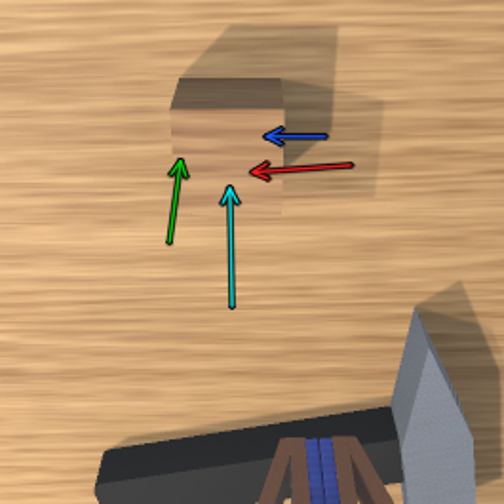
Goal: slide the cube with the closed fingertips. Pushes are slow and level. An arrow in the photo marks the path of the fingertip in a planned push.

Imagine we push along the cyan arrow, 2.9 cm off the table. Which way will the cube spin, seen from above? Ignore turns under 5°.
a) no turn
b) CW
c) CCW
a
